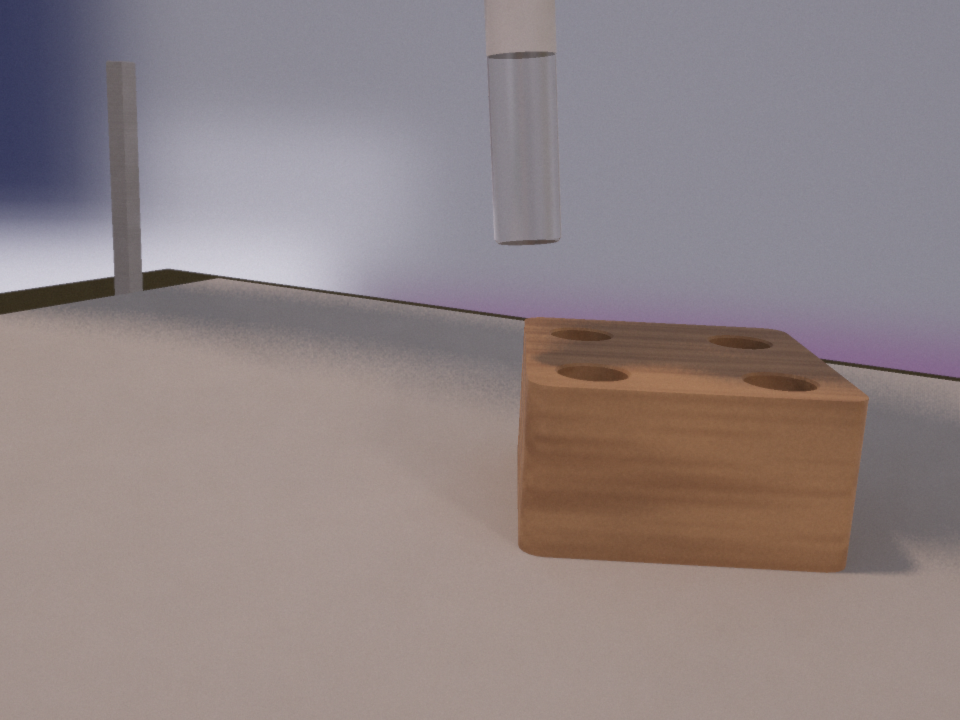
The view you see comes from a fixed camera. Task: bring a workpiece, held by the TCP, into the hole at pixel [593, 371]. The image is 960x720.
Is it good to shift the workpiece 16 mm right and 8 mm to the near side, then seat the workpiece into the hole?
No. Swing the workpiece's tail end 5.2 deg right, pivoting on its bottom. Then make that move, and guide it straight in.
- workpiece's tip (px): (528, 242)
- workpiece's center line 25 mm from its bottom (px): (524, 129)
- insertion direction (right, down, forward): [-0.04, 0.97, 0.23]
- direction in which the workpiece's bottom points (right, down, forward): [0.04, 0.98, 0.20]
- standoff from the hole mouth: 27 mm
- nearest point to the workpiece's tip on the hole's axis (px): (601, 250)
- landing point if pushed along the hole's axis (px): (521, 358)
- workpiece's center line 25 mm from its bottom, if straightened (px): (534, 129)
